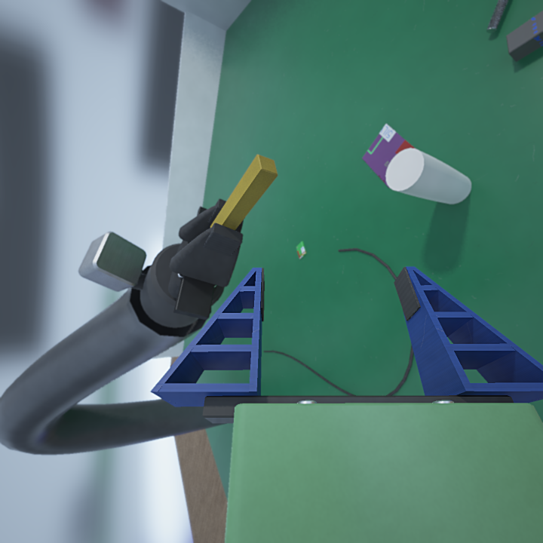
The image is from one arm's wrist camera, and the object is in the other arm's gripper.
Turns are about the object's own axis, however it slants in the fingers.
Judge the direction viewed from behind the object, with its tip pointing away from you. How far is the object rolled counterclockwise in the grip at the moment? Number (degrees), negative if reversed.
-15
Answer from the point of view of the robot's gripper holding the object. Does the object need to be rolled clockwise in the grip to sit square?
No
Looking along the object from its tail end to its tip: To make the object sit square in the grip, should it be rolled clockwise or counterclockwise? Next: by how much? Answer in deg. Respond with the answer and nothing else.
15 degrees counterclockwise
